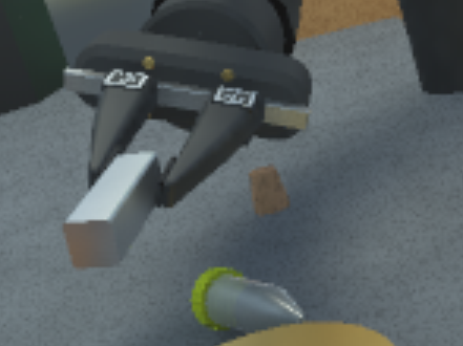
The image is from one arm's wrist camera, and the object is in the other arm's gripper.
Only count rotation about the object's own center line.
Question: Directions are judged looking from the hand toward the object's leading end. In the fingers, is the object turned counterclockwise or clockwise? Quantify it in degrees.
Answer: Clockwise, 17°

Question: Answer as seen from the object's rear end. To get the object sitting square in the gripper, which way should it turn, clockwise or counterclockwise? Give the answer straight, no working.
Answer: Counterclockwise

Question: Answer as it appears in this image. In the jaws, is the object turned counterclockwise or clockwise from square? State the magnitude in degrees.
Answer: Counterclockwise, 17°
